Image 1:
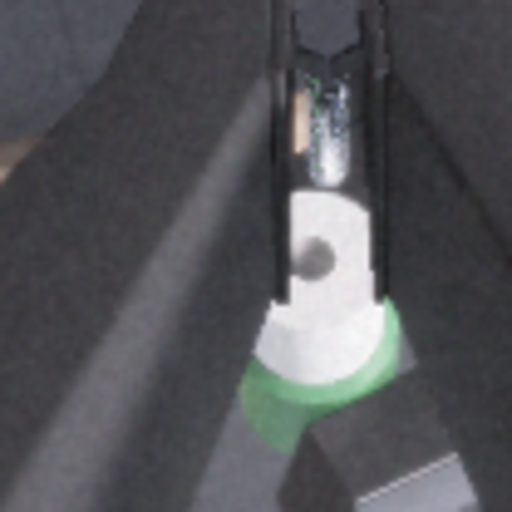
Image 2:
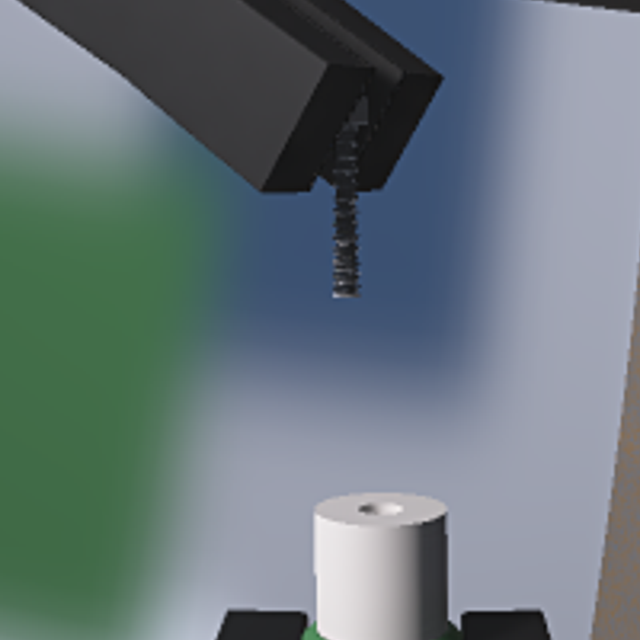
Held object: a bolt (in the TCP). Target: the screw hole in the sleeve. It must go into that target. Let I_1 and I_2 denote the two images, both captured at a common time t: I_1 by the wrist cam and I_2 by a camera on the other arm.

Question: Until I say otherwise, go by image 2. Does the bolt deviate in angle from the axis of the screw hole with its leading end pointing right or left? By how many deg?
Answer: 0°

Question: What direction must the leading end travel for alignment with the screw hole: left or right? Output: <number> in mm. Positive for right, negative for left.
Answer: 3

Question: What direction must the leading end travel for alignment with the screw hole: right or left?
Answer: Right

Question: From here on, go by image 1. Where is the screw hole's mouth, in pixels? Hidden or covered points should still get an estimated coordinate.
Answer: [311, 259]

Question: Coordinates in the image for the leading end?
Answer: [327, 169]

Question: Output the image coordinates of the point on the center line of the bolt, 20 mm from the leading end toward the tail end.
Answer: [327, 30]

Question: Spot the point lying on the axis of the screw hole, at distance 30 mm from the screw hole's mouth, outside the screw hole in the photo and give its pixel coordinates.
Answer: [304, 90]

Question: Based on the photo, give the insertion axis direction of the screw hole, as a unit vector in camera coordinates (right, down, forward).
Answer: [0.02, 0.58, 0.81]

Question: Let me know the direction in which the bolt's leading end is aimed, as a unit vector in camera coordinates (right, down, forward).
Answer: [0.02, 0.58, 0.81]

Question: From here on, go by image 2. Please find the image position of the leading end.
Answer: [346, 296]

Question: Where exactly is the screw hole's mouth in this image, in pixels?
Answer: [380, 508]

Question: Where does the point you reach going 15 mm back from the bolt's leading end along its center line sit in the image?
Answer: [345, 149]

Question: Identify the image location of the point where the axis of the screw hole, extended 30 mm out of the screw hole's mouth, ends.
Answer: [377, 223]

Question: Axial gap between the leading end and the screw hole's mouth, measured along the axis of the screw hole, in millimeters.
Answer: 23 mm

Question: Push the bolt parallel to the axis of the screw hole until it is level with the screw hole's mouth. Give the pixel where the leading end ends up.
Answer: [349, 508]

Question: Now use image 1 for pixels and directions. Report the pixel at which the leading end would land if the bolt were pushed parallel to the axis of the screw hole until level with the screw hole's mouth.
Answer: [329, 287]

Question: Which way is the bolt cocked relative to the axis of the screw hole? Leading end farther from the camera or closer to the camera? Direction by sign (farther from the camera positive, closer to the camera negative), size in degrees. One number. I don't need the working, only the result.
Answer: 0
